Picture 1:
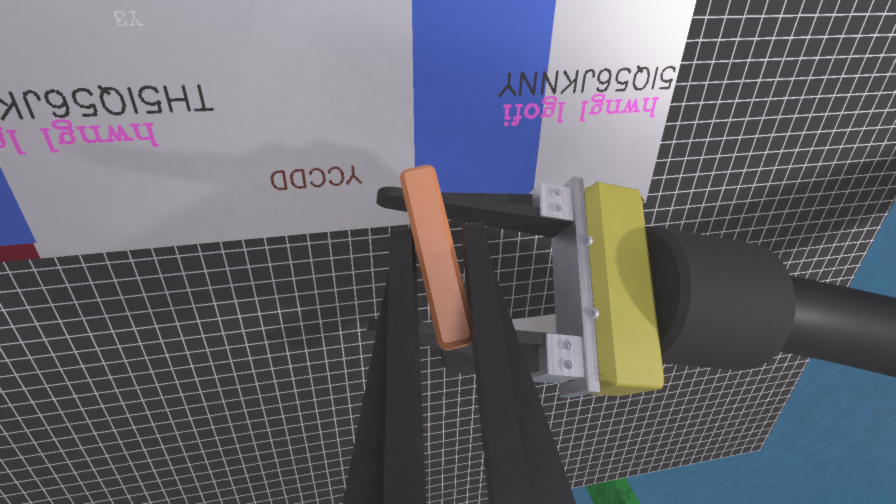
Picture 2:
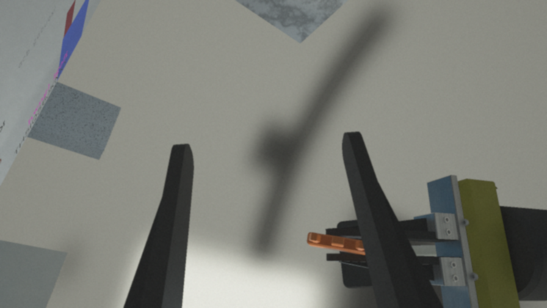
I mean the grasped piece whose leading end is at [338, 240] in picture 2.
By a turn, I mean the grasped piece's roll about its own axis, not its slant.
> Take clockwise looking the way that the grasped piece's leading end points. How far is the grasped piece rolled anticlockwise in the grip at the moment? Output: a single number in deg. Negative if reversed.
9
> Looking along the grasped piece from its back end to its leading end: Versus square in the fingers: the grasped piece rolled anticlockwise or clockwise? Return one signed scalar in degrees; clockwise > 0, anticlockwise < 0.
-9
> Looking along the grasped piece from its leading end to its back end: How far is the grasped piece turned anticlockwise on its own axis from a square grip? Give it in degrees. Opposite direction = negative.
-9
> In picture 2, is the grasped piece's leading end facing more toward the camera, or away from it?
toward
